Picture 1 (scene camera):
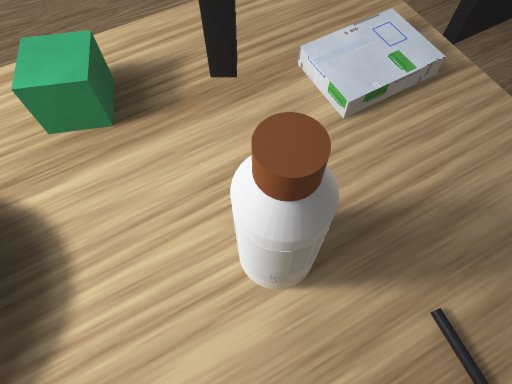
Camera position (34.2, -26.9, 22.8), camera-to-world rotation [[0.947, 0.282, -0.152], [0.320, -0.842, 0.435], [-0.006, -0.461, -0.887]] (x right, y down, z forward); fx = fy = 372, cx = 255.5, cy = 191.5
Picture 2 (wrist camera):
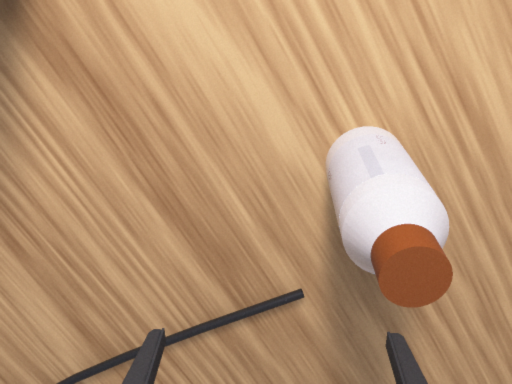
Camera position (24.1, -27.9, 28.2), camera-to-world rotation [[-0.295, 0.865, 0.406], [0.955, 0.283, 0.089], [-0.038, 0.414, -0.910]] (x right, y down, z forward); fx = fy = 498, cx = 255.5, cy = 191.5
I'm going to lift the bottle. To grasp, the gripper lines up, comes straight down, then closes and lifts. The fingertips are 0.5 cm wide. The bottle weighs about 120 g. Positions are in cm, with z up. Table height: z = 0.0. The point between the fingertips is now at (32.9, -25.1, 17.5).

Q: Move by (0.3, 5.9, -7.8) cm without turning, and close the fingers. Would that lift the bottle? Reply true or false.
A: true

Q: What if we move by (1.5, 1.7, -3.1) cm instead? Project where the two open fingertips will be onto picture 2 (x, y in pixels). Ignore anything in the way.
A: (220, 319) and (395, 321)

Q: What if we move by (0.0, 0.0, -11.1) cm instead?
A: (212, 177) and (339, 178)

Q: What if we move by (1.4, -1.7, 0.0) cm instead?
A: (94, 355) and (308, 359)
